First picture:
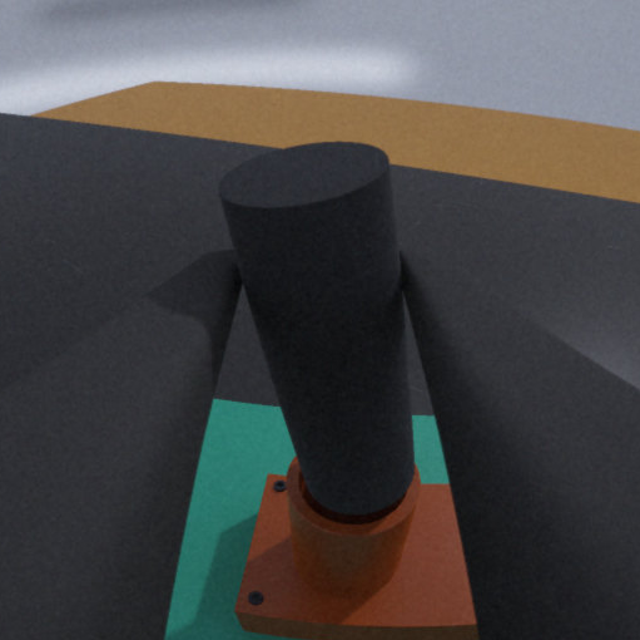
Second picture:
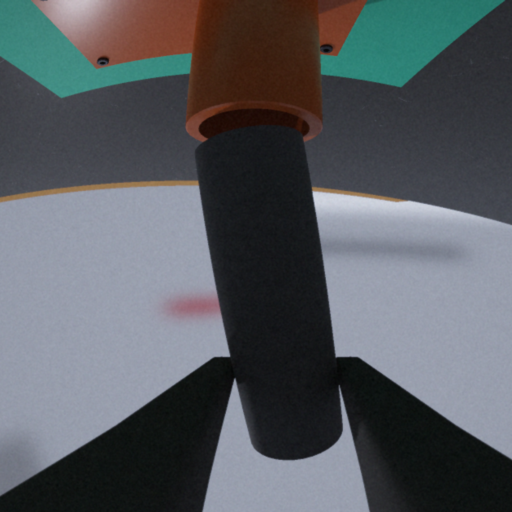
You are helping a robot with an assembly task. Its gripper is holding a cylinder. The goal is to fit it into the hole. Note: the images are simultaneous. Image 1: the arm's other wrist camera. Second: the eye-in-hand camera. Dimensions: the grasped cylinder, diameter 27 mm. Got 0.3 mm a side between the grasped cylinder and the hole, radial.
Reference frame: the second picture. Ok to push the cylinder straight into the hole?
No. Tilt the cylinder's tail end 8.9° to the left, pivoting on its tip. Shift the cylinder 1.2 mm to the right. Then push it straight in.
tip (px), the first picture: [359, 468]
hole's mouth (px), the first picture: [353, 479]
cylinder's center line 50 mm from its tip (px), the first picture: [329, 313]
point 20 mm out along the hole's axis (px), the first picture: [357, 430]
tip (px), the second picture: [248, 146]
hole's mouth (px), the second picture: [254, 129]
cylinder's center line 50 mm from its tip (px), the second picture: [280, 340]
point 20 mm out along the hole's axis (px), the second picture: [253, 206]
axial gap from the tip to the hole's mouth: 4.3 mm
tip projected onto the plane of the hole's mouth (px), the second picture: [249, 130]
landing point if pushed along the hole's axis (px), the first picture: [358, 478]
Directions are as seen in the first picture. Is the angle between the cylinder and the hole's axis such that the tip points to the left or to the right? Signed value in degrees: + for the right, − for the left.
8.9
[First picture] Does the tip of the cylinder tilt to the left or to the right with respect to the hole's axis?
right
